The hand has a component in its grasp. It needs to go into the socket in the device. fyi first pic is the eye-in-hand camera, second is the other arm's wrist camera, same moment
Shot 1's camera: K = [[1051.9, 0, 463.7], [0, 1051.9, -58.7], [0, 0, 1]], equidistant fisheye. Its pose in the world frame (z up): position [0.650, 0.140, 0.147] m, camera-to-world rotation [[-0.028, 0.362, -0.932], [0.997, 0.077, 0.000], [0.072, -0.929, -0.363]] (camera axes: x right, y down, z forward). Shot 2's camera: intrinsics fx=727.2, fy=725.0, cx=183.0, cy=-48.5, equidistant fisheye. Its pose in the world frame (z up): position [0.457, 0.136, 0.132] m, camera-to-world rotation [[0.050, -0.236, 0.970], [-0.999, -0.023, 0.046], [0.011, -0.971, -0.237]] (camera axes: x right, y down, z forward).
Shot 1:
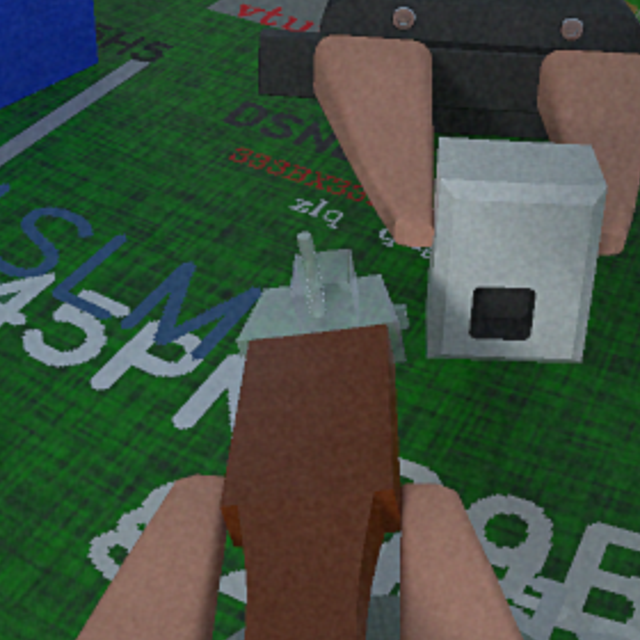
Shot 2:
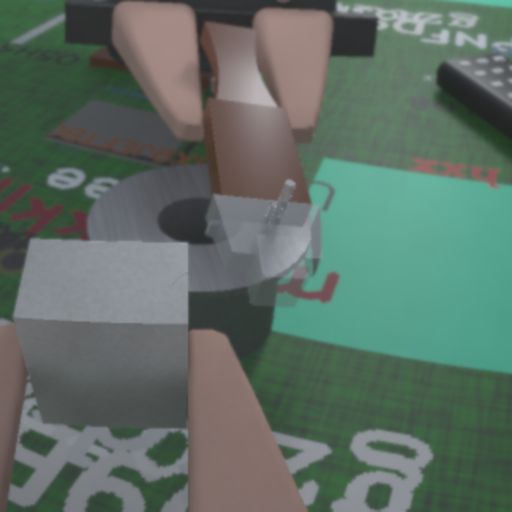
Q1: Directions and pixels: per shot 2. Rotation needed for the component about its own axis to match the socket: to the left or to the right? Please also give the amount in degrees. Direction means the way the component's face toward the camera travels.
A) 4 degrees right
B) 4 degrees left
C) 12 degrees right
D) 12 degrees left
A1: D
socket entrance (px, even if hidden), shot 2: [125, 313]
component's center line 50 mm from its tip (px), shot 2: [242, 105]
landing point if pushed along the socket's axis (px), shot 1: [327, 273]
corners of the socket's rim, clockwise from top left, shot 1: [473, 286], [536, 288], [530, 340], [468, 338]

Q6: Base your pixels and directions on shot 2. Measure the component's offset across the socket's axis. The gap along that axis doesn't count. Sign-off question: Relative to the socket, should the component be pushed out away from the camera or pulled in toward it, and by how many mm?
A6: Out away from the camera, 4.0 mm

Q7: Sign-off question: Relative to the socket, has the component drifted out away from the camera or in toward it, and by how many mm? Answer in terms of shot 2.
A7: In toward the camera, 4.0 mm

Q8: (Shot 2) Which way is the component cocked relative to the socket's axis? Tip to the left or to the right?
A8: right

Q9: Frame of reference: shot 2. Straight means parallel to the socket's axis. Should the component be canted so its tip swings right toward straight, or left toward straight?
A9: Left

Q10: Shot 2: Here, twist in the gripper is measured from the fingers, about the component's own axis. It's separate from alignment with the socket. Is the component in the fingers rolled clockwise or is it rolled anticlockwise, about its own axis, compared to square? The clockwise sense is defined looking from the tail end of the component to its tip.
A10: anticlockwise

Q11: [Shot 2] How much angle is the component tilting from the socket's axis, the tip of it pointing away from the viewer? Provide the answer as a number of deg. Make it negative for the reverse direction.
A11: 0
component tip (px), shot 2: [279, 292]
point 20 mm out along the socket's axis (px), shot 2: [132, 225]
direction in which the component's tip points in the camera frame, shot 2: [0.05, 0.40, -0.92]
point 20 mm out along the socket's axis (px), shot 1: [513, 401]
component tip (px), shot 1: [327, 274]
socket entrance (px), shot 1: [502, 314]
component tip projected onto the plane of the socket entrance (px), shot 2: [279, 294]

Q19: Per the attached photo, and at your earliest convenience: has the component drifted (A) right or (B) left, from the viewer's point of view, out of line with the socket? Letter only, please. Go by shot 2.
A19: A

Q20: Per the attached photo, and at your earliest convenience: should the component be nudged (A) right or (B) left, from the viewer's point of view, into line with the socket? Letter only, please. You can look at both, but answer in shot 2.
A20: B

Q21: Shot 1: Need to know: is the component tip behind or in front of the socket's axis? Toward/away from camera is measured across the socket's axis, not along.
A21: in front

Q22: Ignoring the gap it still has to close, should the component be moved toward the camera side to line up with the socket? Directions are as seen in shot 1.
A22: No
